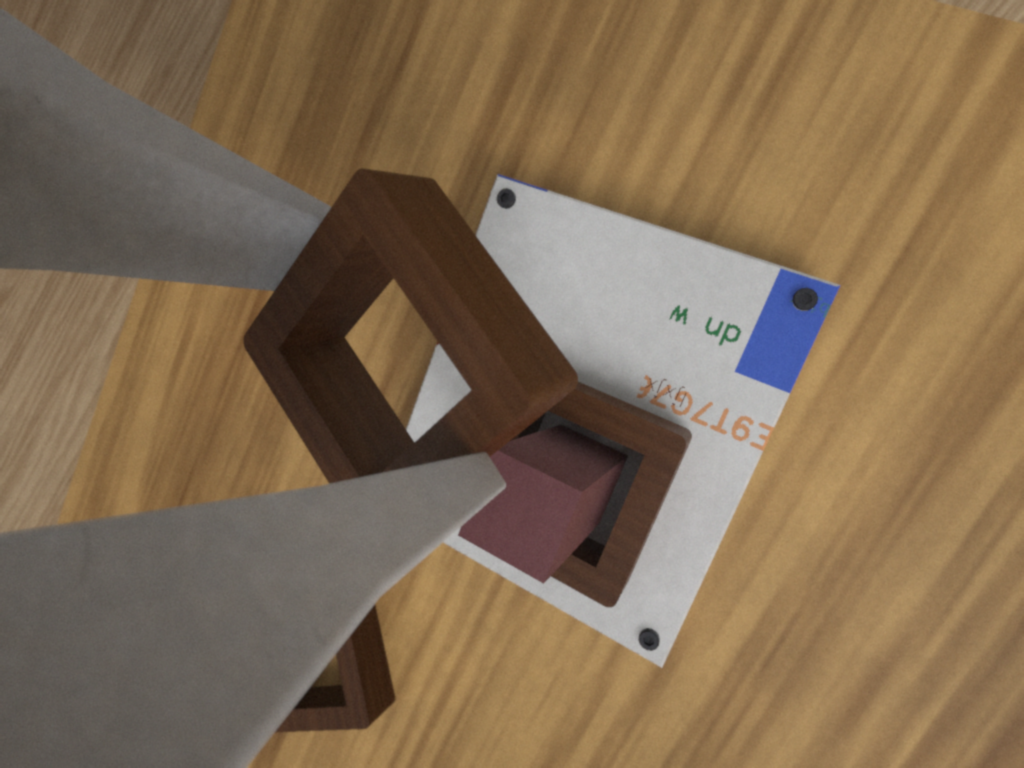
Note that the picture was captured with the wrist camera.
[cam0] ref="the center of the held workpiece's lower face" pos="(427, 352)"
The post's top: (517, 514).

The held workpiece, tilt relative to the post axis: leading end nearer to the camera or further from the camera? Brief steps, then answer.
Leading end at (427, 352)
10 mm back along its center line: (389, 361)
If it were straight, that would be at (397, 351)
The difference has a component of 11.5 px further from the camera
At about 5.32 px/mm, that's 11.5 / 5.32 = 2.2 mm
Its back end leans asin(2.2 / 10) = 13° that way, so its leading end points nearer to the camera
Answer: nearer

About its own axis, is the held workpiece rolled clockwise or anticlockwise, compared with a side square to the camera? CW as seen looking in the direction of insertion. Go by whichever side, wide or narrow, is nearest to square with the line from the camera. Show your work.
Across its leading end, its midline runs from (363, 259) to (496, 452)
Square to the camera, that would run from (397, 232) to (456, 468)
So it's rolled about 26° anticlockwise
Answer: anticlockwise

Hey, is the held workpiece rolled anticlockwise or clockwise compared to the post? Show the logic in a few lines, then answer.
Across its leading end, its midline runs from (363, 259) to (496, 452)
Matched to the post, that would run from (341, 309) to (528, 402)
So it's rolled about 31° clockwise
Answer: clockwise

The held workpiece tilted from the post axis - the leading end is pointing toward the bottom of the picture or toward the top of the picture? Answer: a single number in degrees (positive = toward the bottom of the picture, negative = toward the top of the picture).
-6

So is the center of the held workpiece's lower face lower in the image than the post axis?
no

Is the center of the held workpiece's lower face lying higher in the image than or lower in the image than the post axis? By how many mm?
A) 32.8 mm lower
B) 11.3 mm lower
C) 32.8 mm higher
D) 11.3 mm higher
C

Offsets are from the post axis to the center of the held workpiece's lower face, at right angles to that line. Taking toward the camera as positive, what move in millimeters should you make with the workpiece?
4.7 mm

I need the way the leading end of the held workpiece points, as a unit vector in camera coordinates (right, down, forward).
[0.52, -0.19, 0.83]

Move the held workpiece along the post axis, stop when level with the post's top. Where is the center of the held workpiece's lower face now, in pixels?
(451, 353)
